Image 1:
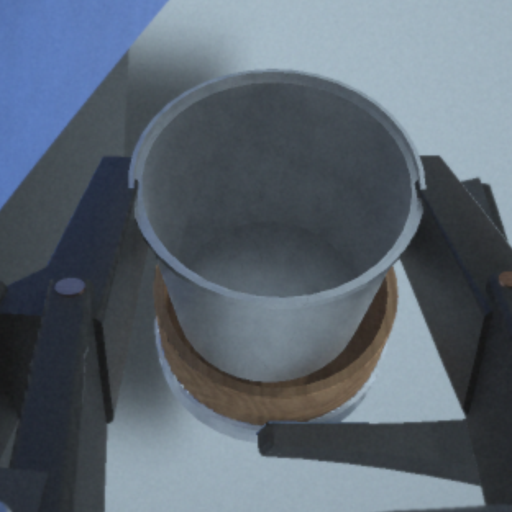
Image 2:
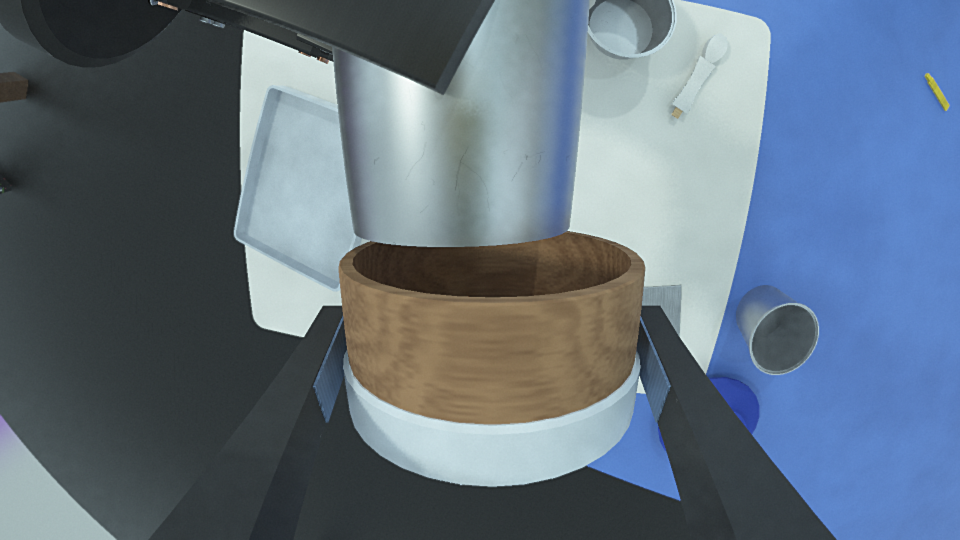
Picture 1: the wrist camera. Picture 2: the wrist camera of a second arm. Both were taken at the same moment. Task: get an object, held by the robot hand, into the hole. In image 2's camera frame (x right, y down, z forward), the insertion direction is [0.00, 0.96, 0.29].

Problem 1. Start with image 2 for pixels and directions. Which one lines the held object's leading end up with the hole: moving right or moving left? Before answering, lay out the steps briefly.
Leading end at [461, 224], hole at [491, 252]
Gap along the axis ≈ 5.8 mm
Pushed straight in, it lands at [461, 249]
Its miss has a component of 30.0 px left
Scale that way ≈ 4.37 px/mm
Offset = 30.0 / 4.37 = 6.9 mm
Answer: Right
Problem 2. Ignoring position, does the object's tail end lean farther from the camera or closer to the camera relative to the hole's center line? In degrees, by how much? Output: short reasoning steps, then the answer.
Leading end at [461, 224]
30 mm back along its center line: [459, 93]
If it were straight, that would be at [460, 92]
The difference has a component of 0.2 px farther from the camera
At about 0.51 px/mm, that's 0.2 / 0.51 = 0.4 mm
Its tail end leans asin(0.4 / 30) = 1° that way, so its leading end points closer to the camera
Answer: Farther, 1°
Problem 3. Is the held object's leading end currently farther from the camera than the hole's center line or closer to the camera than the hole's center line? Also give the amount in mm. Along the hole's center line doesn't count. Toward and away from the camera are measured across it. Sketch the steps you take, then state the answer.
Image 2: leading end at [461, 224], hole at [491, 252]
Image 1: leading end at [268, 296], hole at [276, 284]
Let g be the gap along the axis, d the offset away from image 2's camera, and s the offset to the right in image 2
s ≈ -6.9 mm
In image 2 it looks 6.3 mm out along the axis: 0.97 g + 0.23 d + 0.01 s = 6.3
In image 1 it looks -1.7 mm across the axis (right is positive): -0.98 d - 0.2 s = -1.7
Solving: g = 5.8 mm, d = 3.1 mm
Answer: Farther, 3.1 mm
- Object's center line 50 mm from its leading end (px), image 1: [277, 182]
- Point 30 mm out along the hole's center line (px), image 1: [283, 223]
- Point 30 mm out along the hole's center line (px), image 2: [492, 117]
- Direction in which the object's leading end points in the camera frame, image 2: [0.01, 0.96, 0.27]
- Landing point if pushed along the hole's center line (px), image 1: [267, 306]
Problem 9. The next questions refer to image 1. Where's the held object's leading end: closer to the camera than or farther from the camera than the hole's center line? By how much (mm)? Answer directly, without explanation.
Closer, 7.3 mm
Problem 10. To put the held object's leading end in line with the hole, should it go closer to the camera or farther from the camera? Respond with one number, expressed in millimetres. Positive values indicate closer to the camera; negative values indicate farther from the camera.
-7.3
